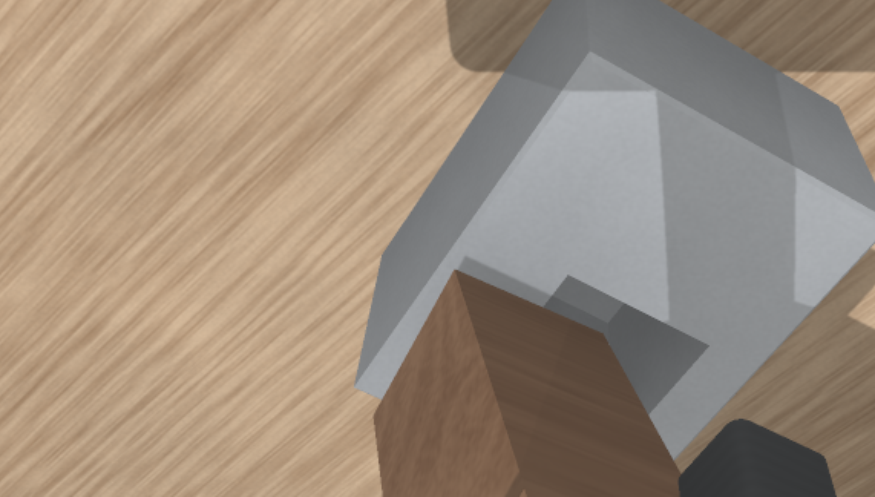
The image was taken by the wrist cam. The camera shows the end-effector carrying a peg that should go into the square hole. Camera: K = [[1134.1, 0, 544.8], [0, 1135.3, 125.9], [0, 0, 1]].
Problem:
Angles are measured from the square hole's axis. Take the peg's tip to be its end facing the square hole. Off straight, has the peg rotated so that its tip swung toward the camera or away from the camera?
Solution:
Away from the camera
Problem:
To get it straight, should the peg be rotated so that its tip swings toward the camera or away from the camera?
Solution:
Toward the camera
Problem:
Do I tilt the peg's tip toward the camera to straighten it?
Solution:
Yes.
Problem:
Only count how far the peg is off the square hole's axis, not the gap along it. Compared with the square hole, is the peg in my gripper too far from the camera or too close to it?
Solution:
It's too close to the camera.
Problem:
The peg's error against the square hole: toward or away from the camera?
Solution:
Toward
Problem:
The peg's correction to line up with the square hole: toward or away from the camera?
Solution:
Away
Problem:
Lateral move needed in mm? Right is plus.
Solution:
14.0 mm
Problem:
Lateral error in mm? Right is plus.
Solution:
-14.0 mm
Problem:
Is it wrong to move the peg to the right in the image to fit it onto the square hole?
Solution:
No
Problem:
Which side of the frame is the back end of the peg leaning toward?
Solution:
Right
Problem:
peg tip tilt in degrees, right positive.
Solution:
-12
